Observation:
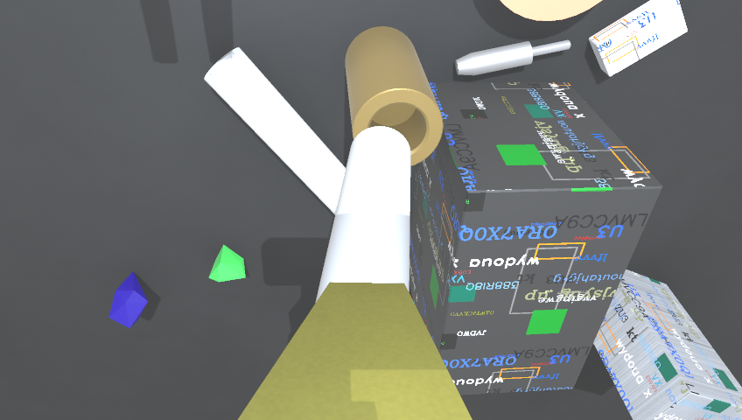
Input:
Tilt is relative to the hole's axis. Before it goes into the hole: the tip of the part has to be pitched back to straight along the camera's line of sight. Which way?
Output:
Toward the lens

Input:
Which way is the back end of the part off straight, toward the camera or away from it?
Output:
Toward the camera, by 6°.

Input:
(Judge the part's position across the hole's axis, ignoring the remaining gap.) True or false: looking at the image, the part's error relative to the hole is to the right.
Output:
False

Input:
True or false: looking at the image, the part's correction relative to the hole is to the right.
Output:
True

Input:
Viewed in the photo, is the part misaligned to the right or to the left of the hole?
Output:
Left

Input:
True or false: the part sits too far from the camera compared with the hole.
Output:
False

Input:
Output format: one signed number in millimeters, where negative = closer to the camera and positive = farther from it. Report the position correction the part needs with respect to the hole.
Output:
2

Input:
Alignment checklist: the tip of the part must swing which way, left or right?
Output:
left

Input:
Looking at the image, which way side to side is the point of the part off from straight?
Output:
Right

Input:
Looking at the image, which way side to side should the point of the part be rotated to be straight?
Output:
Left
